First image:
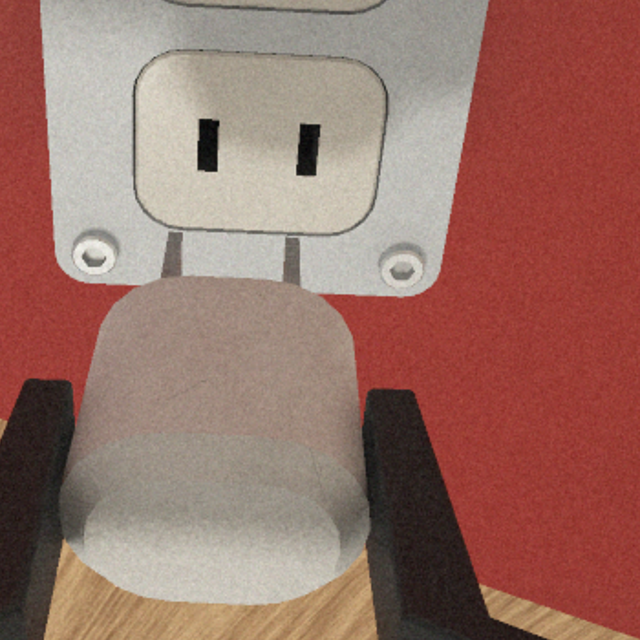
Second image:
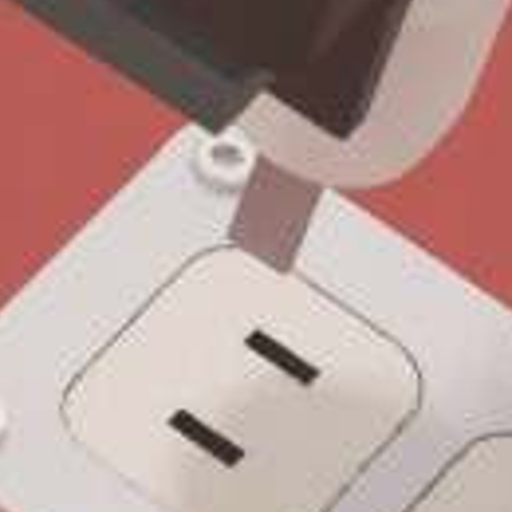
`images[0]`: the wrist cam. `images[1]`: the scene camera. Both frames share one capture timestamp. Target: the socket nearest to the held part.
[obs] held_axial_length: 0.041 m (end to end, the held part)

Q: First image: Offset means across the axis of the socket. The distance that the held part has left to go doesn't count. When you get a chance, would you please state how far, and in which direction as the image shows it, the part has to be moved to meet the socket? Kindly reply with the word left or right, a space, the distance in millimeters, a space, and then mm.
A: right 2.8 mm
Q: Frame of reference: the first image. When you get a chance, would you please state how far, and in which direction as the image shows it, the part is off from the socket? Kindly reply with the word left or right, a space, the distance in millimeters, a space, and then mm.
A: left 2.8 mm
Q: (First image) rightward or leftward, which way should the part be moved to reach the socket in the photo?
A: rightward
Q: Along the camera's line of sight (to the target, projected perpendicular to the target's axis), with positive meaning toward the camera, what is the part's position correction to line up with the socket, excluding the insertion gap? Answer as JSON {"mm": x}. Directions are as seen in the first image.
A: {"mm": 2.5}
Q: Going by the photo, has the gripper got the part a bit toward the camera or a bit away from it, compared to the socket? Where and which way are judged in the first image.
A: A bit away from the camera, 2.5 mm.
